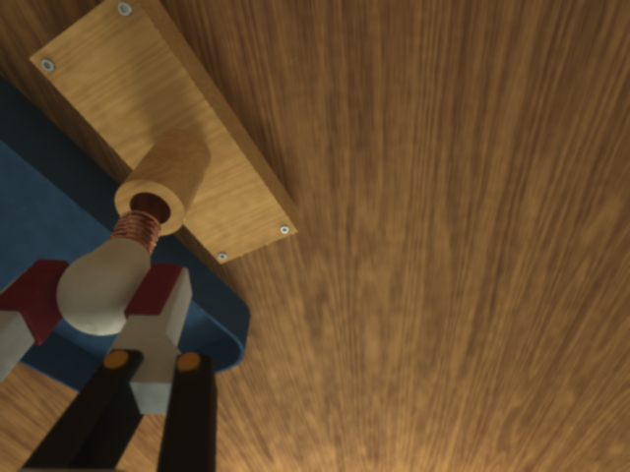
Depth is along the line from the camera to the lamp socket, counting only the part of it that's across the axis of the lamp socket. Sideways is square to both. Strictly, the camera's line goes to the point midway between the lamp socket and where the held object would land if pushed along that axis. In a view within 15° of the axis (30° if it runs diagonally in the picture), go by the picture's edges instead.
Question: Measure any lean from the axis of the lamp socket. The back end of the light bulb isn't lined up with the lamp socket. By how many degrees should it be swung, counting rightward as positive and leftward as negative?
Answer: -4°
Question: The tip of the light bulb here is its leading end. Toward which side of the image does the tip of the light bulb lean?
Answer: Left
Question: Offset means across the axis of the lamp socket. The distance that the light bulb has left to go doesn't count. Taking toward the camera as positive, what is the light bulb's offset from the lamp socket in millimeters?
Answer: 1.7 mm
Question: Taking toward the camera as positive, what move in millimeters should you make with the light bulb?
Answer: -1.7 mm
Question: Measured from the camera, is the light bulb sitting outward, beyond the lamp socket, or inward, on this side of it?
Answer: Inward
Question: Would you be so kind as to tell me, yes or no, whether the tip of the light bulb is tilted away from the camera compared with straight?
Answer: No
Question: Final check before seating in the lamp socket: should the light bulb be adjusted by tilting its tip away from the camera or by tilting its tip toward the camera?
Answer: It should be adjusted by tilting its tip 4° away from the camera.
